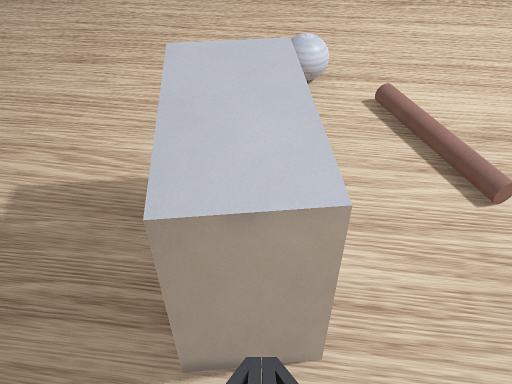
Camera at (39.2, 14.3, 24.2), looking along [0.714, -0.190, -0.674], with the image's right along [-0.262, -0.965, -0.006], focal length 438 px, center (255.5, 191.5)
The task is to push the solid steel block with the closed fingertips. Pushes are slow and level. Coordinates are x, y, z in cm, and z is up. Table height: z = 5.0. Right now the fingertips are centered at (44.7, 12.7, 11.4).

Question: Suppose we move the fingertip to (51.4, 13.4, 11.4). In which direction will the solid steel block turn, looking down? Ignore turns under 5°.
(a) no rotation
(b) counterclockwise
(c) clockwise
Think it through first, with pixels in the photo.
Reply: The push goes from (261, 381) to (198, 225).
In the photo, it goes mostly up.
The center of mass is at (240, 193). Projected to the push's height, it's at (239, 168).
The push's line passes left of the center of mass.
Pushing up, left of the center of mass, turns it clockwise.
Answer: c

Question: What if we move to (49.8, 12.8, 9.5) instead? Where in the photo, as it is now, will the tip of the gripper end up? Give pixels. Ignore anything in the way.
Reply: (225, 283)

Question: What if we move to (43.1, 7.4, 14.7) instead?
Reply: (491, 328)

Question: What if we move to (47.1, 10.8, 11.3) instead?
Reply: (295, 301)
